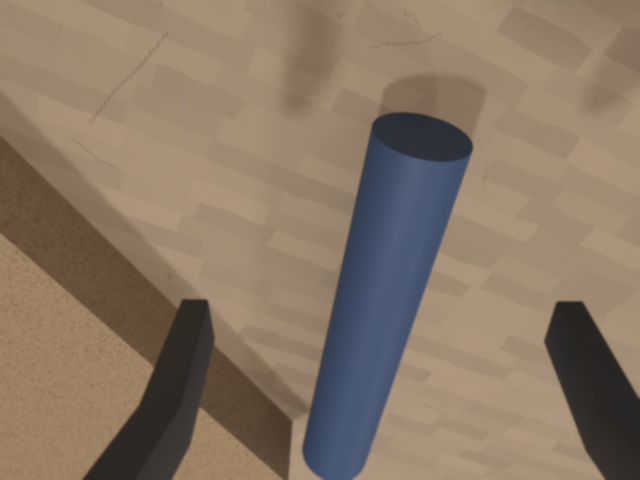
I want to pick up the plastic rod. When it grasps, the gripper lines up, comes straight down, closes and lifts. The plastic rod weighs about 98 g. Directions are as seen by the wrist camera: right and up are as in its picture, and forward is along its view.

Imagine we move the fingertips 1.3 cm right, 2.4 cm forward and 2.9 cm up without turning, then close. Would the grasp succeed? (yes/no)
no

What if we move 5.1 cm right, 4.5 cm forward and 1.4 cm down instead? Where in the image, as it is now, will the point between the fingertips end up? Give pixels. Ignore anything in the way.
[527, 344]

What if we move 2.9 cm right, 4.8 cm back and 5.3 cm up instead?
[602, 15]

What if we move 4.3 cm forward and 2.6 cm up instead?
[365, 216]

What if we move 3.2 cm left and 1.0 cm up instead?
[243, 280]

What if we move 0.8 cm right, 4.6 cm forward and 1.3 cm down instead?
[390, 343]

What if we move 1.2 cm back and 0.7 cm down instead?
[385, 363]

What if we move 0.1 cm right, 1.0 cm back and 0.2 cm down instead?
[389, 337]
